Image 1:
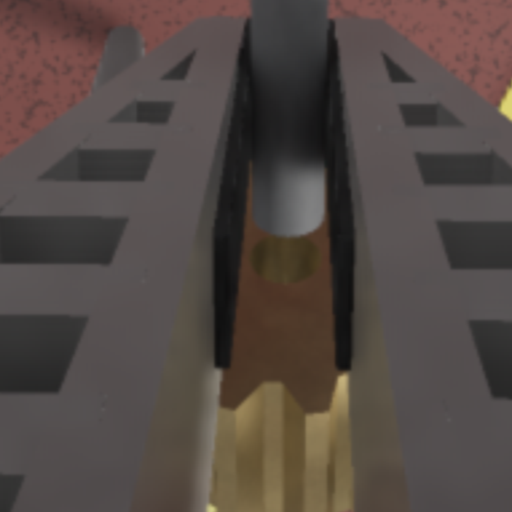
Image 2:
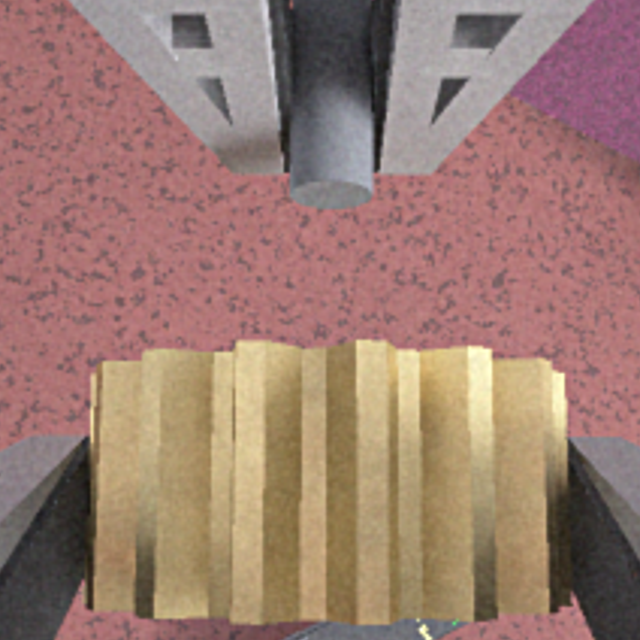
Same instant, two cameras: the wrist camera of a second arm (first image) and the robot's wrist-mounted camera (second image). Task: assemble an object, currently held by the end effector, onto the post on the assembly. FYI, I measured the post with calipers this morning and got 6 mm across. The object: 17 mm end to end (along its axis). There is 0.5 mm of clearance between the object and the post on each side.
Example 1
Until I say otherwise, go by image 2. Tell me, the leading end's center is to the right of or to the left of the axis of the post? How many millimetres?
Left, 0.3 mm

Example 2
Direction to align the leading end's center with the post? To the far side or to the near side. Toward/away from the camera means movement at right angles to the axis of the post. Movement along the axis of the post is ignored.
Near side

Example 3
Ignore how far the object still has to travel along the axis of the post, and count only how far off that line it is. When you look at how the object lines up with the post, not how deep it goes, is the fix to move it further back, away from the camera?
No

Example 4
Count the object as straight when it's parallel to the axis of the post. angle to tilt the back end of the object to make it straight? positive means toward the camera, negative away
+3°

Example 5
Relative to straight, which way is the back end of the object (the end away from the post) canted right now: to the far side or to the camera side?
Far side
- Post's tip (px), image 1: [288, 214]
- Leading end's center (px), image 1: [285, 257]
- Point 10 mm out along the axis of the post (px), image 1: [287, 308]
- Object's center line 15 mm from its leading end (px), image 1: [285, 371]
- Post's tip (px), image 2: [331, 195]
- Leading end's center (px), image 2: [327, 378]
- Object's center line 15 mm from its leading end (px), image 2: [327, 574]
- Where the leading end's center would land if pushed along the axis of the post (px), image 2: [328, 234]
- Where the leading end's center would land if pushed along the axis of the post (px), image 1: [286, 153]

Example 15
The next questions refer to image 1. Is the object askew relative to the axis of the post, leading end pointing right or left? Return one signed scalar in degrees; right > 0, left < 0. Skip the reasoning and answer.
0
